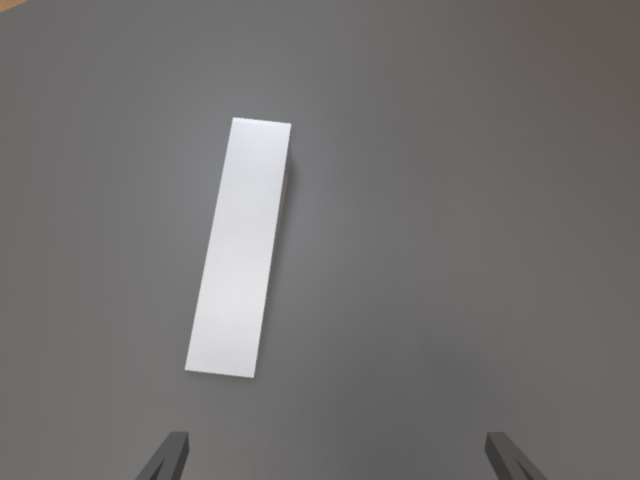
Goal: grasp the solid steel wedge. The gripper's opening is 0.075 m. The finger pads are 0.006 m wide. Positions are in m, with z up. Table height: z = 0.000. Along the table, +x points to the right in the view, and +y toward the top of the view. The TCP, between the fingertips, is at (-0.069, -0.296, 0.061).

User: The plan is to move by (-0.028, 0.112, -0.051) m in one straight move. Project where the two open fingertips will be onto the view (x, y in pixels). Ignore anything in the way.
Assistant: (184, 182) and (346, 185)

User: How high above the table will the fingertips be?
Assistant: 0.010 m

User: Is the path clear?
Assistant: Yes.

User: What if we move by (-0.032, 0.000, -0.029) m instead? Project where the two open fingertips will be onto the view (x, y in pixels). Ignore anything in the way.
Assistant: (104, 447) and (350, 447)

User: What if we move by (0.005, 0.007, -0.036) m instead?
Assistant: (232, 424) and (458, 424)

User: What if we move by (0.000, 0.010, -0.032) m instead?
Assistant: (214, 412) and (444, 413)
